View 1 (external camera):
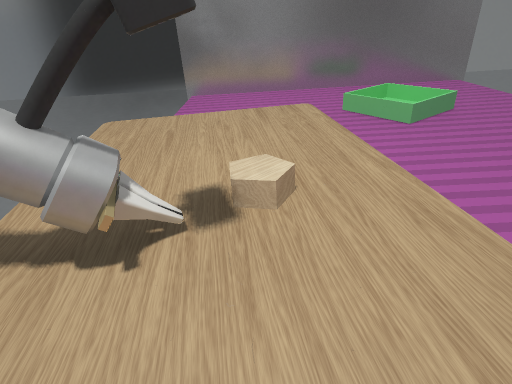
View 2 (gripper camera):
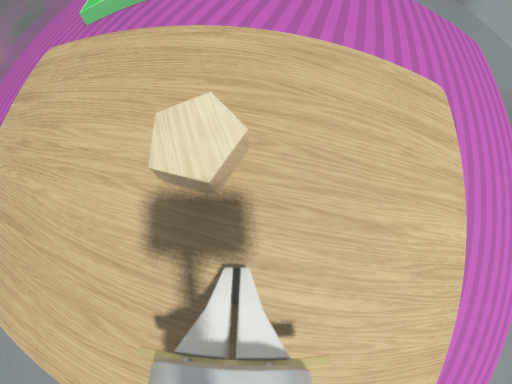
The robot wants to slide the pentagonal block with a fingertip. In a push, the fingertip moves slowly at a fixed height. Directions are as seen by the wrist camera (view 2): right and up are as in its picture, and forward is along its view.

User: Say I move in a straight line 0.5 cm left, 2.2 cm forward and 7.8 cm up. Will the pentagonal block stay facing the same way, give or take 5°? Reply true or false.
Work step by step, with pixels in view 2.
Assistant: The push goes from (237, 269) to (232, 148).
In view 2, it goes mostly up.
The center of mass is at (197, 144).
The push's line passes right of the center of mass.
Pushing up, right of the center of mass, turns it counterclockwise.
Answer: false
